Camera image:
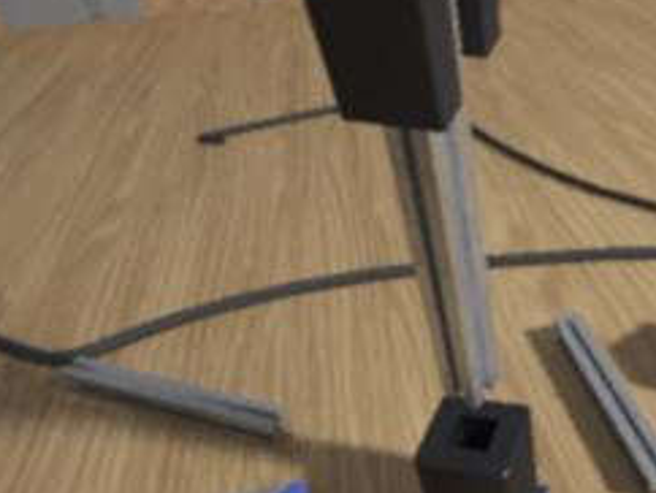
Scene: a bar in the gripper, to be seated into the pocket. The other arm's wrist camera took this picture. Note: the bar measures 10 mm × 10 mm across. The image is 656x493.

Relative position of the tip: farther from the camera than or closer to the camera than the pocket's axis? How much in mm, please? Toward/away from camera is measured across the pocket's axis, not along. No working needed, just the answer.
4 mm farther
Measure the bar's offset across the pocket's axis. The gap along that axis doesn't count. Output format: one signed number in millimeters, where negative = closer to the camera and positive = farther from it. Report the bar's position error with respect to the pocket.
4
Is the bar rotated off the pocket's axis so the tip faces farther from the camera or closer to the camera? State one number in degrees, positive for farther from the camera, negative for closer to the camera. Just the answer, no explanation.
8
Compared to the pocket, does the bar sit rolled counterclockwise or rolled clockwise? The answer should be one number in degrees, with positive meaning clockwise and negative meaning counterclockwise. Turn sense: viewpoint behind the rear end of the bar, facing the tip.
19
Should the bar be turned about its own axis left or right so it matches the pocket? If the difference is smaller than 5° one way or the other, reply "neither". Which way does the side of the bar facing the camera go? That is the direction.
Right
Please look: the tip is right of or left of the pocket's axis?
Right
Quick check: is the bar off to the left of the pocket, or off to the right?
It's off to the right.
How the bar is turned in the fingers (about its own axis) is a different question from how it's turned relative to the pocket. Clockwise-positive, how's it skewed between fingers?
+19°
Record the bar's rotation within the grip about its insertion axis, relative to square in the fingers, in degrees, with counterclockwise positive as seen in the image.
-19°
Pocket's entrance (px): [473, 432]
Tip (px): [471, 387]
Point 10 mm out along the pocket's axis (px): [467, 404]
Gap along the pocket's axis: 12 mm
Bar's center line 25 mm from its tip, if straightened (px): [456, 305]
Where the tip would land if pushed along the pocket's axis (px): [477, 420]
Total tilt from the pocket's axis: 8°
